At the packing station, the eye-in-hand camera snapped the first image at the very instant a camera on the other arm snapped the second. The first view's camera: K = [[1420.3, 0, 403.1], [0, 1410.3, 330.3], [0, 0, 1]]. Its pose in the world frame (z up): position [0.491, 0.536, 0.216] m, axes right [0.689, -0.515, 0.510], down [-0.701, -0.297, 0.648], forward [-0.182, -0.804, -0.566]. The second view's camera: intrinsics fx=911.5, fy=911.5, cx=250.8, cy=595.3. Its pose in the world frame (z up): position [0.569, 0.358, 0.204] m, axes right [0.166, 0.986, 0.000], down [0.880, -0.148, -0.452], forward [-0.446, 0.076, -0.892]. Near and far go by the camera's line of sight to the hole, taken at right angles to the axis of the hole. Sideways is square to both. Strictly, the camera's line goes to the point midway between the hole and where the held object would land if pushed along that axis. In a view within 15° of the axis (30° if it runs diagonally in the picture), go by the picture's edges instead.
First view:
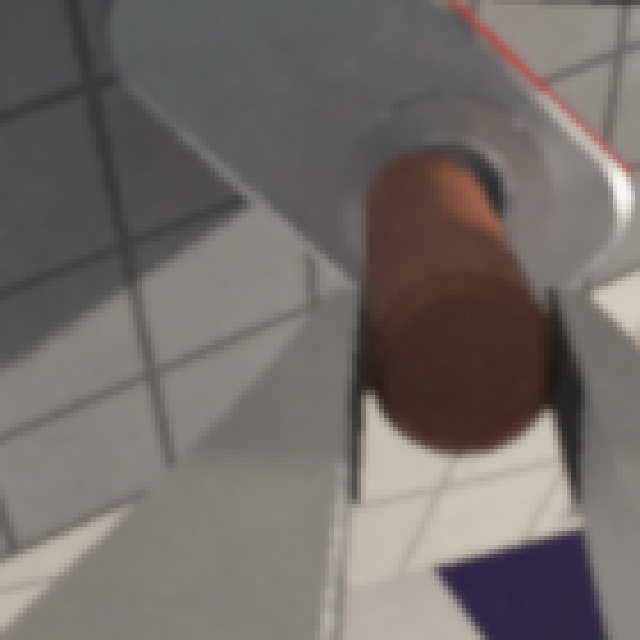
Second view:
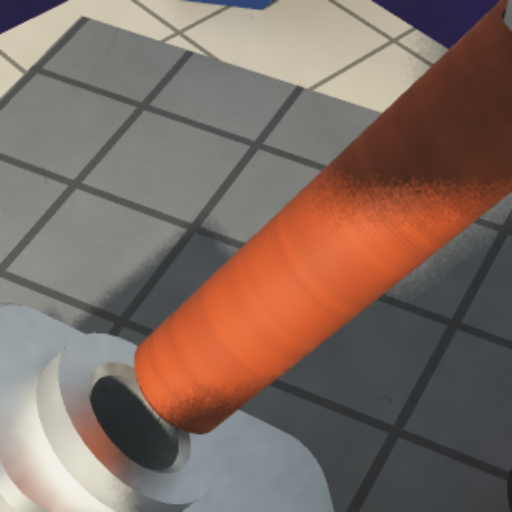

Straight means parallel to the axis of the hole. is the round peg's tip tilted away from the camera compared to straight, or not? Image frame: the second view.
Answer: yes
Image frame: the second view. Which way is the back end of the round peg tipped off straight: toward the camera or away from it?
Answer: The back end is tipped toward the camera.
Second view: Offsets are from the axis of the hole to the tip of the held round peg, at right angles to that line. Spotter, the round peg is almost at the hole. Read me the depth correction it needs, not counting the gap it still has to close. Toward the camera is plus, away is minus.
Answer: +4.0 mm
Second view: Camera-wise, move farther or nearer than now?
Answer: Nearer
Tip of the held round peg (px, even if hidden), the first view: (422, 210)
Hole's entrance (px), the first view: (447, 202)
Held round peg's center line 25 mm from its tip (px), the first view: (430, 240)
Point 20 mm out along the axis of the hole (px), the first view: (451, 225)
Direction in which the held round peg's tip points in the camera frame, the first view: [-0.03, -0.25, 0.97]
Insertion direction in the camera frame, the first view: [0.00, -0.25, 0.97]
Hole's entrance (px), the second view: (141, 417)
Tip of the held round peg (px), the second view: (171, 392)
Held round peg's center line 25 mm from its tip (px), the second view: (271, 304)
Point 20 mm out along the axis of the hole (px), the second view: (219, 349)
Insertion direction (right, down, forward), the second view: [-0.69, 0.43, 0.58]
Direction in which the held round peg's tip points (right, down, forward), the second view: [-0.68, 0.41, 0.61]
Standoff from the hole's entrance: 5.3 mm
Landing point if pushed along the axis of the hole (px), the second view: (152, 409)
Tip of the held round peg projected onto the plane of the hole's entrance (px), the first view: (422, 204)
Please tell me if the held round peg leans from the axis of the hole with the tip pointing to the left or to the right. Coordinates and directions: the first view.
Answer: Left
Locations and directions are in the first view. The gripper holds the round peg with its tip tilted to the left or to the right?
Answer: The tip is tilted to the left.
